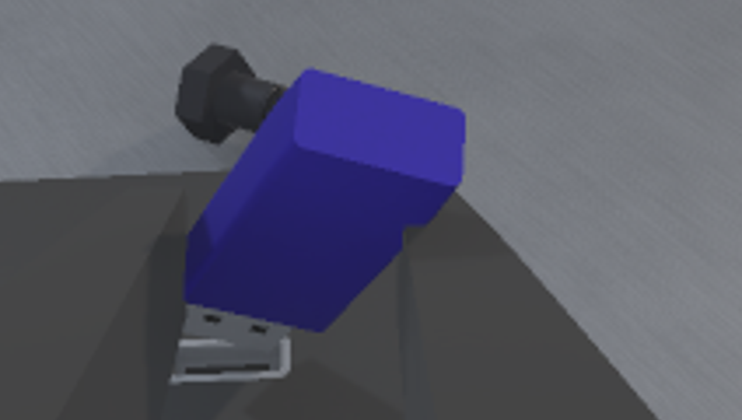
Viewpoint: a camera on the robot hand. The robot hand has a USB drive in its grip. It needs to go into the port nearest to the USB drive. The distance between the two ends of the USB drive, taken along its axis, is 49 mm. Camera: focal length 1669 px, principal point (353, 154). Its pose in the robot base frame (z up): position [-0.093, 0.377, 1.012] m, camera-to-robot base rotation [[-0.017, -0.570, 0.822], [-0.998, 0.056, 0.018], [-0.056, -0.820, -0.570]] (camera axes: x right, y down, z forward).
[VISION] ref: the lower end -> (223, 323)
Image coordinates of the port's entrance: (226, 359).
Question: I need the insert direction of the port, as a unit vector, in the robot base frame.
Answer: [0.00, 0.00, -1.00]
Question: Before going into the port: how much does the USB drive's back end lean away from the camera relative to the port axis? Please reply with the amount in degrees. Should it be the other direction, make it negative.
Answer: -31
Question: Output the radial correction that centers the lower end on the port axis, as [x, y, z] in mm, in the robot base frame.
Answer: [-0.8, 0.0, 0.0]
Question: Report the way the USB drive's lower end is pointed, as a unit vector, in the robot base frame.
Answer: [0.44, 0.39, -0.81]
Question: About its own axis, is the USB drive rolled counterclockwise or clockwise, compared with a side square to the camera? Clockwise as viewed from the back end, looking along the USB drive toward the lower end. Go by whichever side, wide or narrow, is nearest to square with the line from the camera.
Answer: Counterclockwise
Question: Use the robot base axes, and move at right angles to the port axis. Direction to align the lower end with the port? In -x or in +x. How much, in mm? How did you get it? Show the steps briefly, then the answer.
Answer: Move right ≈ -0.1 mm, along [0.13, -0.99, 0.00]
Move away from the camera ≈ -0.8 mm, along [0.99, 0.13, 0.00]
x: -0.1 × 0.13 + -0.8 × 0.99 = -0.8 mm
So: -x, 0.8 mm
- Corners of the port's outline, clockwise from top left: (173, 347), (282, 342), (280, 371), (170, 376)
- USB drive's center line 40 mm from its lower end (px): (346, 171)
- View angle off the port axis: 49°
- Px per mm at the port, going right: 8.9
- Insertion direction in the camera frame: [0.06, 0.82, 0.57]
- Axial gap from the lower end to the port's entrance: 4.6 mm
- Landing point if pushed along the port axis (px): (227, 354)
